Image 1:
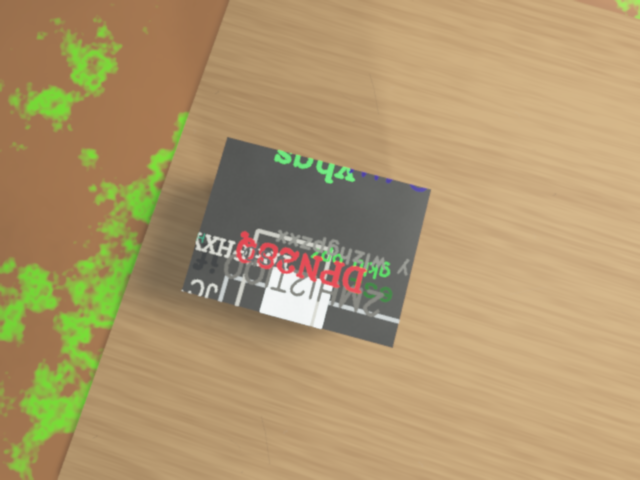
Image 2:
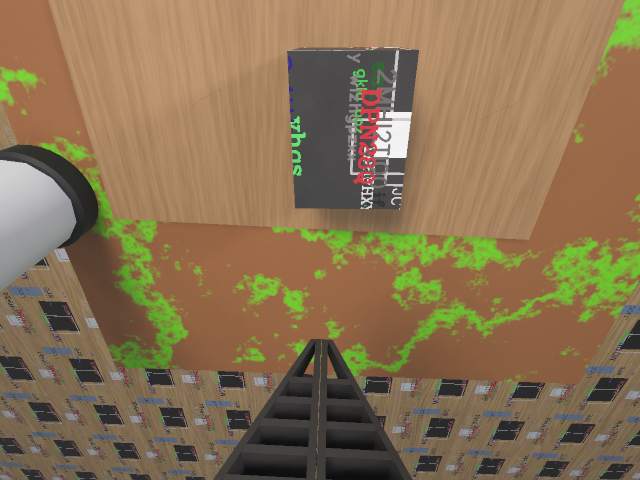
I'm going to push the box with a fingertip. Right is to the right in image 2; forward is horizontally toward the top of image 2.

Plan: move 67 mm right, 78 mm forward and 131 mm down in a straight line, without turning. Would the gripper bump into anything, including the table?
No.
